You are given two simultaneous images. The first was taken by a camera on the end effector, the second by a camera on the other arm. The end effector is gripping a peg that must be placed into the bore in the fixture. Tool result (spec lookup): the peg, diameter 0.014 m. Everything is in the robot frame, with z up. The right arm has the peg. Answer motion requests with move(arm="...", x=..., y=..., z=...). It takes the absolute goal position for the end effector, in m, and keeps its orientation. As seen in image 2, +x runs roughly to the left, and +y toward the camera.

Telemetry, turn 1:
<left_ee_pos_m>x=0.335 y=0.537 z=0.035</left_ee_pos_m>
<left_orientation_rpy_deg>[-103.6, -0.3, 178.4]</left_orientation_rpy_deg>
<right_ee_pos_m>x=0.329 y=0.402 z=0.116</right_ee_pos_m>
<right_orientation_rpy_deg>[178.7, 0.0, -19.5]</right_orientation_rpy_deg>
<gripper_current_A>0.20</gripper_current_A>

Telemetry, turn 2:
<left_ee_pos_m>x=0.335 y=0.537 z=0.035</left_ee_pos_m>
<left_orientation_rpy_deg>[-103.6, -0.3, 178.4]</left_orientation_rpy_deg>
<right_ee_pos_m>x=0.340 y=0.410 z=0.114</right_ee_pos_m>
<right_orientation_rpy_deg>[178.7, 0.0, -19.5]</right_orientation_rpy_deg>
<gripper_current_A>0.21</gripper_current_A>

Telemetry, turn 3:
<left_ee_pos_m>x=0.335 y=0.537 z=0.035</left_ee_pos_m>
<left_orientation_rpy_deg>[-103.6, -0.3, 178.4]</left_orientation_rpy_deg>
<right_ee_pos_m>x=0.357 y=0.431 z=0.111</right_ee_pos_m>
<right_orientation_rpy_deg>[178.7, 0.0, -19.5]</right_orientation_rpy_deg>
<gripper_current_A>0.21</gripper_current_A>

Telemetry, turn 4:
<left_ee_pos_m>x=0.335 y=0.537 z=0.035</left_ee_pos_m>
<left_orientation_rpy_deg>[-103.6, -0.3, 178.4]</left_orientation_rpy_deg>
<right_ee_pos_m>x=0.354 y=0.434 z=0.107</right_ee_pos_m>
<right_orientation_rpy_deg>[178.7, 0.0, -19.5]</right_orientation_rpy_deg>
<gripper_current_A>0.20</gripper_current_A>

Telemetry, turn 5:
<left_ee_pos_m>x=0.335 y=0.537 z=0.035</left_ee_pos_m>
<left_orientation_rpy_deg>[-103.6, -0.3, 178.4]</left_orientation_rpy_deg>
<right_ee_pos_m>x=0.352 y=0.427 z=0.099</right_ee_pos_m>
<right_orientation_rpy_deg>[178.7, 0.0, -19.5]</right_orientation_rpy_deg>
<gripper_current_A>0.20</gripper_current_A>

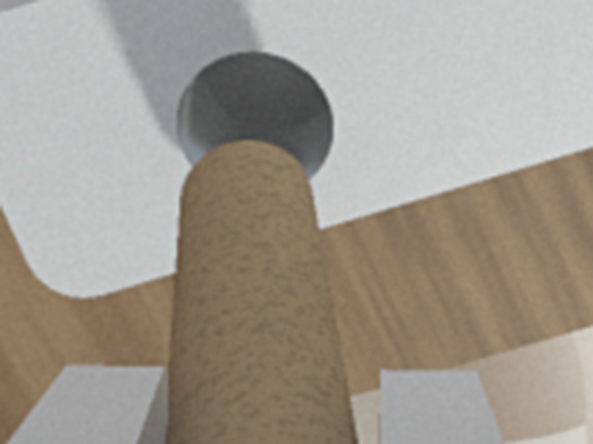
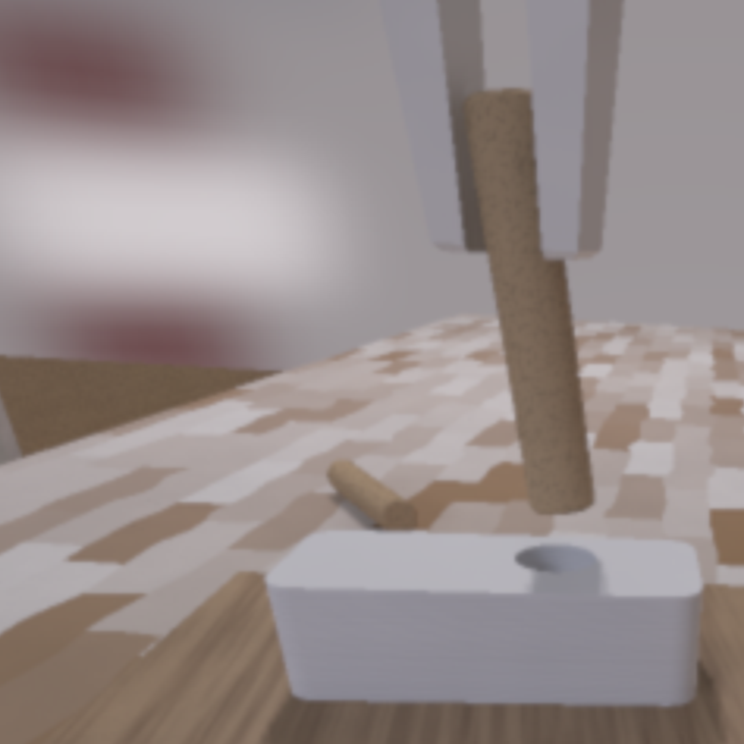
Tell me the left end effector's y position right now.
0.537 m
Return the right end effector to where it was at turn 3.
move(arm="right", x=0.357, y=0.431, z=0.111)
